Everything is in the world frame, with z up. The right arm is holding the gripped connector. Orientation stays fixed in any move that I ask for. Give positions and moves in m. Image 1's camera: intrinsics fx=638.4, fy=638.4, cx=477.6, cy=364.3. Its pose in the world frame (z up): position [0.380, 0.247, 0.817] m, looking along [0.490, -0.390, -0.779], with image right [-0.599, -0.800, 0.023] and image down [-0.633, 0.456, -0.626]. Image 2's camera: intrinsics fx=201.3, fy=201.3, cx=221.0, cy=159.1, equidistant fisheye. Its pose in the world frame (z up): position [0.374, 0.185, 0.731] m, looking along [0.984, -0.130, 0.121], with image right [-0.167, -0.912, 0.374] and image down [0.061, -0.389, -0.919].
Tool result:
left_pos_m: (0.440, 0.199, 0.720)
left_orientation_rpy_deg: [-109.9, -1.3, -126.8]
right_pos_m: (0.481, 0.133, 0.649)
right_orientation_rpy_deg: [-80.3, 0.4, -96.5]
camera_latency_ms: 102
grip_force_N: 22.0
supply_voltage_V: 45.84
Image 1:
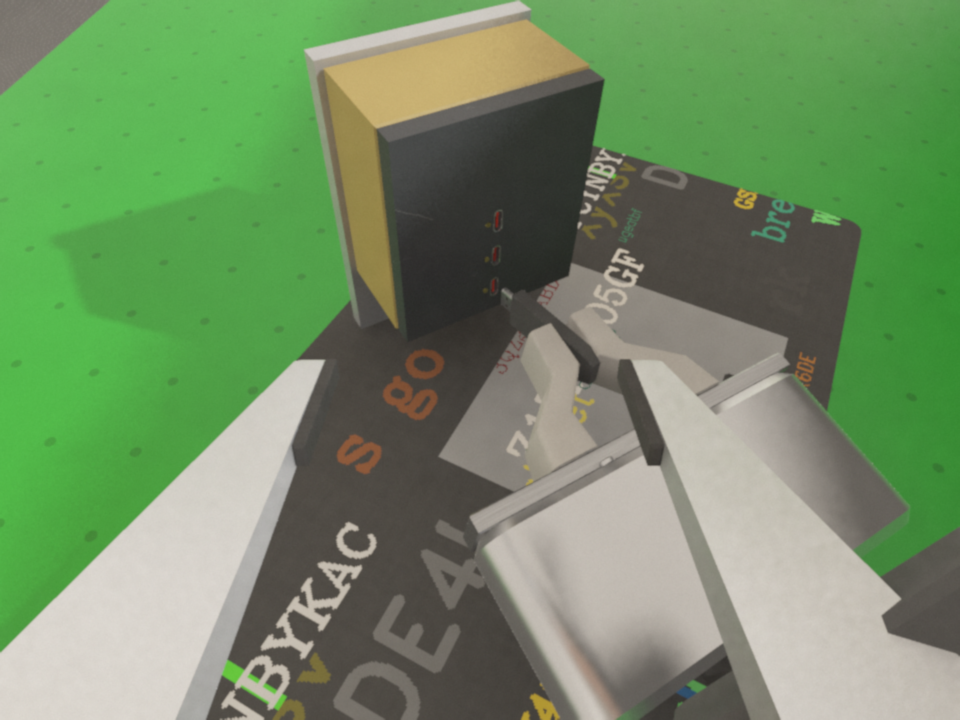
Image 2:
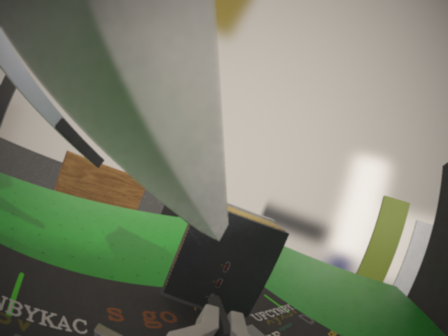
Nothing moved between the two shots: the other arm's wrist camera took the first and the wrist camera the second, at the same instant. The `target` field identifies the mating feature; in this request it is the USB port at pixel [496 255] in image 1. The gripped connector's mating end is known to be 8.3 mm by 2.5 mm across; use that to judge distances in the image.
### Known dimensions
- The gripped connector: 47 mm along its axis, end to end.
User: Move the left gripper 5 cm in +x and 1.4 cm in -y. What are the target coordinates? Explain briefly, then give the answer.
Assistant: Now at (0.440, 0.199, 0.720)
Move by (0.050, -0.014, 0.000)
x: 0.440 + 0.050 = 0.490
y: 0.199 - 0.014 = 0.185
z: 0.720 + 0.000 = 0.720
Answer: (0.490, 0.185, 0.720)
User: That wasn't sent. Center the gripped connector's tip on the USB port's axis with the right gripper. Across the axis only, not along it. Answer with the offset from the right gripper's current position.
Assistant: (0.000, -0.004, 0.009)
